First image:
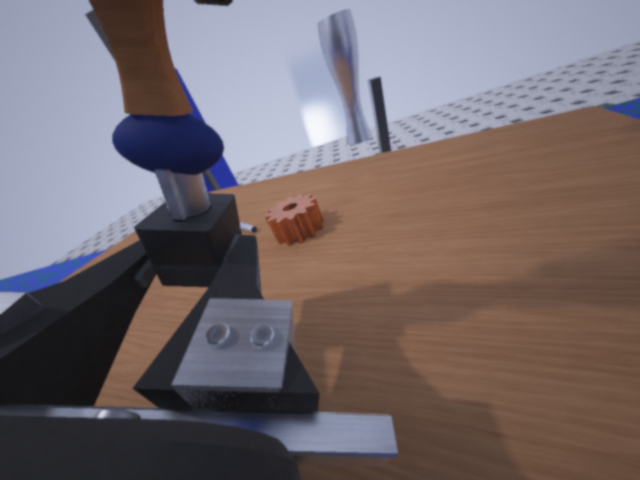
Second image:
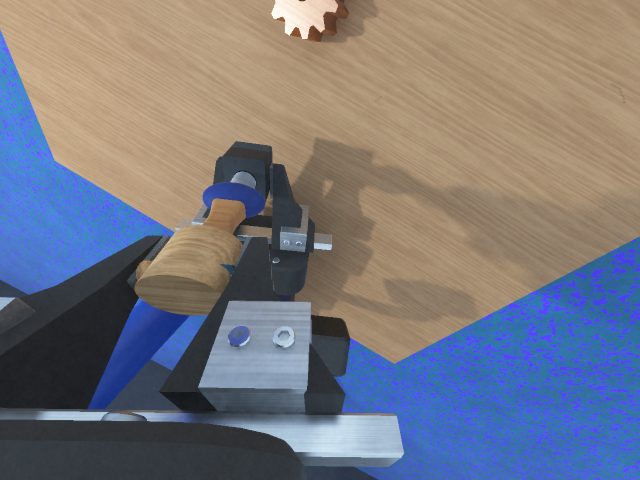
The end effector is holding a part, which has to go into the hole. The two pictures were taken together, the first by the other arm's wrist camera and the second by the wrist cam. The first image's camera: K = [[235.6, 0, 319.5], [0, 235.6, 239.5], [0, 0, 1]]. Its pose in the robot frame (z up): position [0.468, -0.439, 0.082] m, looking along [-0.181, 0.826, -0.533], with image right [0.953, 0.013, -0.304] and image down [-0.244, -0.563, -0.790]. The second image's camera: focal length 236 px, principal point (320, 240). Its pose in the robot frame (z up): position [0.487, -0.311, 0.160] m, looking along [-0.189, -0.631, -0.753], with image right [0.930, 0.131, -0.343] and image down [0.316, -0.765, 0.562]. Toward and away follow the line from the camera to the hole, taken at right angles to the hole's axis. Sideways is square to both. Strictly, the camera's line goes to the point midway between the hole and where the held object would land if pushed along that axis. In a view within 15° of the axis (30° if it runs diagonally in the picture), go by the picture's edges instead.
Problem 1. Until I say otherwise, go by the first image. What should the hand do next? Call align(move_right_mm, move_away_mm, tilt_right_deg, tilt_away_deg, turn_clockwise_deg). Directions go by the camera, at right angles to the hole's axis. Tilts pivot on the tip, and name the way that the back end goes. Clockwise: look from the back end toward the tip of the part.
align(0.0, 0.1, 0, 0, 0)
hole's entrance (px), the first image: (190, 209)
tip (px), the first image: (190, 208)
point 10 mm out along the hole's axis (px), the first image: (181, 178)
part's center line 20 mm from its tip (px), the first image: (170, 142)
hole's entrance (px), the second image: (244, 181)
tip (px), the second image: (244, 181)
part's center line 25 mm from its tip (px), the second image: (230, 207)
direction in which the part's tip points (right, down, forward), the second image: [0.01, -0.64, 0.77]
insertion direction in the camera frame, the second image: [0.01, -0.64, 0.77]
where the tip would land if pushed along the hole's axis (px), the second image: (245, 181)
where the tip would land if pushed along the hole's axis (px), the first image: (190, 209)
